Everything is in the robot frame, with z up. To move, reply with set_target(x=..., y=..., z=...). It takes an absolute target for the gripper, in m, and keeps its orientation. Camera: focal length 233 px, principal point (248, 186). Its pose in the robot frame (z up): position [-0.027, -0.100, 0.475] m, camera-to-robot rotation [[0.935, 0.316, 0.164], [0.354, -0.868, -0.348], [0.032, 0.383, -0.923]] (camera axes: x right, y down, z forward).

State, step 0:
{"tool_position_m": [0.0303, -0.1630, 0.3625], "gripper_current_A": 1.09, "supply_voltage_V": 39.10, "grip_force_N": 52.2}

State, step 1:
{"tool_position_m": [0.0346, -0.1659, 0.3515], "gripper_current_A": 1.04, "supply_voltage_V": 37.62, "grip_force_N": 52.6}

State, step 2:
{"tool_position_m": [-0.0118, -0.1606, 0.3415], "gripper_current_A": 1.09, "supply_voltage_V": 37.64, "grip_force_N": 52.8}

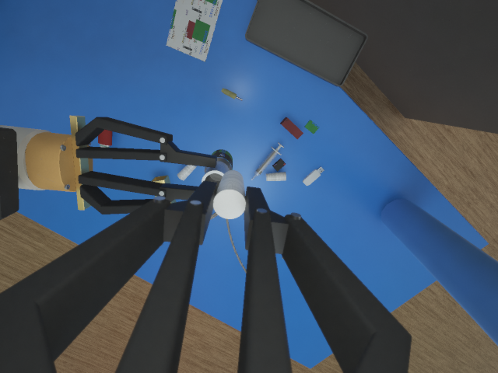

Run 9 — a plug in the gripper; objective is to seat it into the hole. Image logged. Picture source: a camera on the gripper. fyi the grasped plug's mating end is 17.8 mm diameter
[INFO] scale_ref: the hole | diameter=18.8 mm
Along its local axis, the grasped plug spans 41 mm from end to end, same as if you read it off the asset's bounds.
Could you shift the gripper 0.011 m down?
set_target(x=-0.0118, y=-0.1606, z=0.3305)
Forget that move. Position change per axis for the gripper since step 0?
[-0.0421, 0.0024, -0.0210]
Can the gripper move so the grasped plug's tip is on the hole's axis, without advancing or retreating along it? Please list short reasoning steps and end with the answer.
Now at [-0.0118, -0.1606, 0.3415]
Move by [-0.0108, -0.0167, 0.0016]
x: -0.0118 - 0.0108 = -0.0226
y: -0.1606 - 0.0167 = -0.1773
z: 0.3415 + 0.0016 = 0.3431
Answer: set_target(x=-0.0226, y=-0.1773, z=0.3431)
